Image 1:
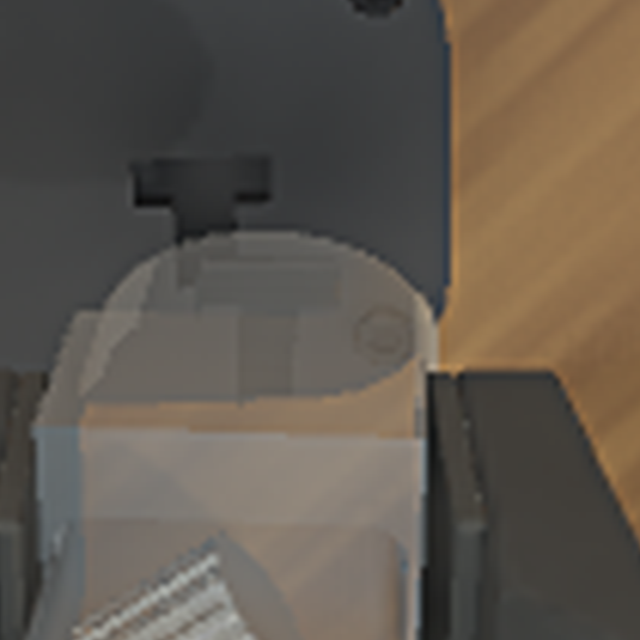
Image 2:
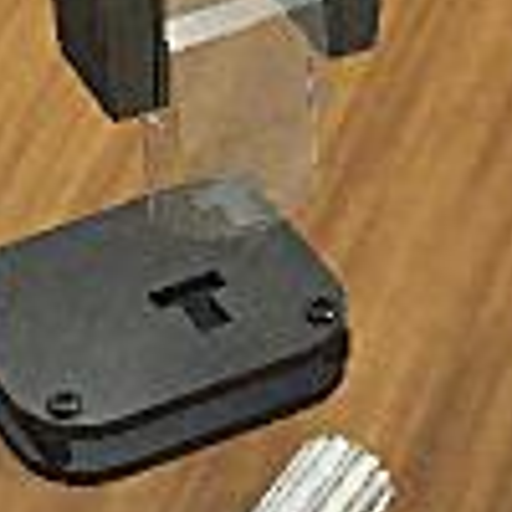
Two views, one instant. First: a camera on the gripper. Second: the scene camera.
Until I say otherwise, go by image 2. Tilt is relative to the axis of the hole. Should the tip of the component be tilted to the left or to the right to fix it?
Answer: The tip should be tilted to the left.

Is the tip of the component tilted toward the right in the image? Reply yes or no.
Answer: yes

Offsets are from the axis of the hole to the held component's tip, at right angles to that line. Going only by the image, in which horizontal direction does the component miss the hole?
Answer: Rightward

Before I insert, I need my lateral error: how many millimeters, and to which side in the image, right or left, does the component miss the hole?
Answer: 5.9 mm, right
